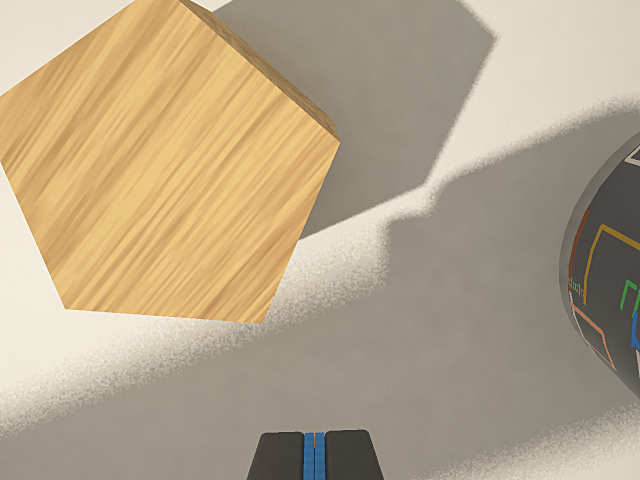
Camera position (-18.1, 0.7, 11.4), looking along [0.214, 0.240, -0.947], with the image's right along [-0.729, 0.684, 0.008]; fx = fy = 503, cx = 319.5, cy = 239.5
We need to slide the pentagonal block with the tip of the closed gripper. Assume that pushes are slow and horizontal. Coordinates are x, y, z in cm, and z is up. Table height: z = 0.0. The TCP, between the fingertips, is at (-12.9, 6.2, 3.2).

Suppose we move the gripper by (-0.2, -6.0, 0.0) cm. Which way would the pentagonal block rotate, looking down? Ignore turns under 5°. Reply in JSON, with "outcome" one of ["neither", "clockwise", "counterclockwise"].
{"outcome": "clockwise"}

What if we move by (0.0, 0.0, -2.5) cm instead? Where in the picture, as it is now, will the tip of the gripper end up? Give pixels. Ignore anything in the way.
(315, 386)

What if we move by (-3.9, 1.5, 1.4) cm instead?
(547, 445)
